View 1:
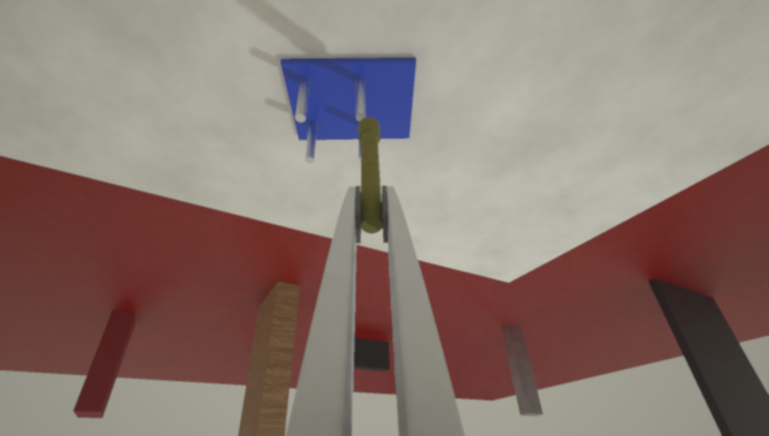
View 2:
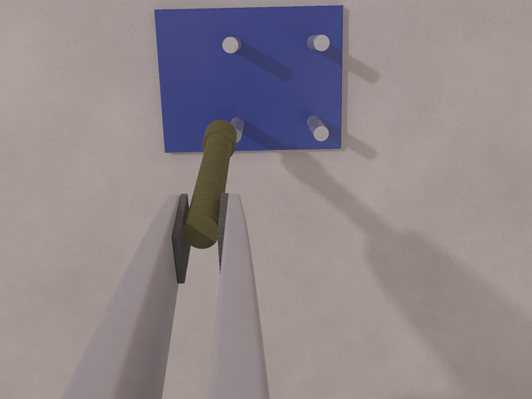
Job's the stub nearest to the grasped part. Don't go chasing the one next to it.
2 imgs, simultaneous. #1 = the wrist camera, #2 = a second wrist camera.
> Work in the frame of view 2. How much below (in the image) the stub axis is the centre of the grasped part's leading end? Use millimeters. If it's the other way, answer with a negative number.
-1.3
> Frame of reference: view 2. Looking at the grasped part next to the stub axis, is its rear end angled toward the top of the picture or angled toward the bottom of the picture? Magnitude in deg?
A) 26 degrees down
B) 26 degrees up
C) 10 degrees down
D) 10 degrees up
C
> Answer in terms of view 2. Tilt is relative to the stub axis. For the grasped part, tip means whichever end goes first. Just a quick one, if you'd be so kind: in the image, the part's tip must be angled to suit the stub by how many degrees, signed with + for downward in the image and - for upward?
+10°
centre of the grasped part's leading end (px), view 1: (369, 126)
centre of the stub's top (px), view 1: (360, 117)
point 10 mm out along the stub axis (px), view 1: (360, 129)
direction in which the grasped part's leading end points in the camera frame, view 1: [-0.05, -0.72, 0.70]
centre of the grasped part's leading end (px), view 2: (221, 134)
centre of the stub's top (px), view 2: (233, 135)
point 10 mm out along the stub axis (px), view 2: (232, 140)
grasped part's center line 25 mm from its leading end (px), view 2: (216, 159)
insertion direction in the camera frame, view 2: [-0.01, -0.27, 0.96]
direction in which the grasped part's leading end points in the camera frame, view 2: [-0.01, -0.43, 0.90]
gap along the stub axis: 5.6 mm
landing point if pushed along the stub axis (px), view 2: (222, 132)
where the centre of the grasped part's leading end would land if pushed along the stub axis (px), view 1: (368, 119)
